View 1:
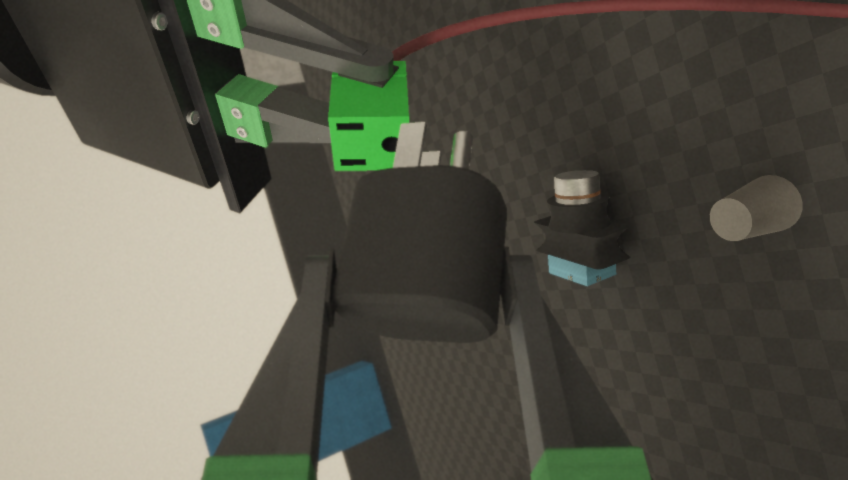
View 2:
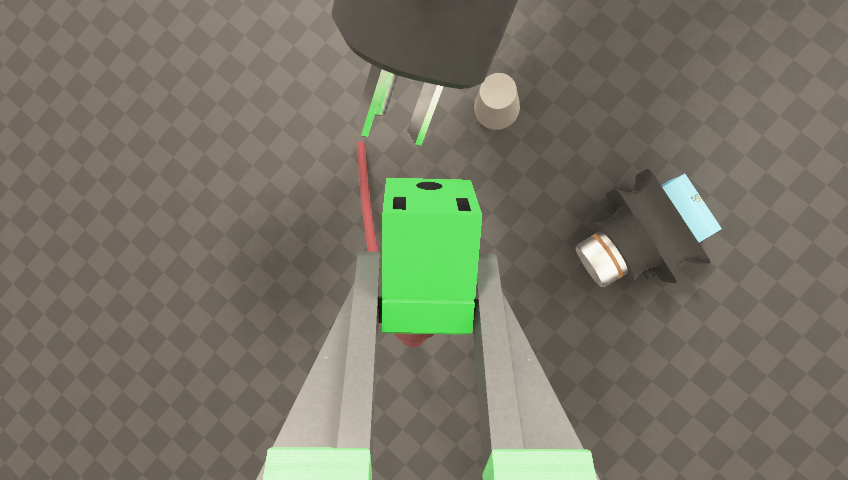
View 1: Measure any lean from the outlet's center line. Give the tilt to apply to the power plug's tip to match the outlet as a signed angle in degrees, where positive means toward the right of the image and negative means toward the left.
-11.1°

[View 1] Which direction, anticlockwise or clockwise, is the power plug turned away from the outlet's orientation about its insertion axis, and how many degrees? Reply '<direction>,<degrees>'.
anticlockwise,19.3

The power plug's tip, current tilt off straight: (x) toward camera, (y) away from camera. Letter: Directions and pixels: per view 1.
x

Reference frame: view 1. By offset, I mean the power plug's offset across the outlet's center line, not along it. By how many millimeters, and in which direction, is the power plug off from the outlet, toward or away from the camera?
10.1 mm toward the camera

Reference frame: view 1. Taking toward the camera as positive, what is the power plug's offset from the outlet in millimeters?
10.1 mm

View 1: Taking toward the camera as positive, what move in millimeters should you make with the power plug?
-10.1 mm

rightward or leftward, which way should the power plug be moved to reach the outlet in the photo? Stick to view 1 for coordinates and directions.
leftward

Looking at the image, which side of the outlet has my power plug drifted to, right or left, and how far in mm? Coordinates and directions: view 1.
Right, 18.8 mm
